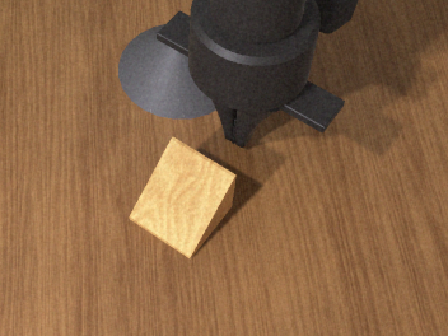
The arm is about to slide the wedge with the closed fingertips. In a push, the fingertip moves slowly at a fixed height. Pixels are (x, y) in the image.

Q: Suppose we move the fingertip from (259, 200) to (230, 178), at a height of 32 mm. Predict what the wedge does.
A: It slides, and turns counterclockwise by about 15° (seen from above).
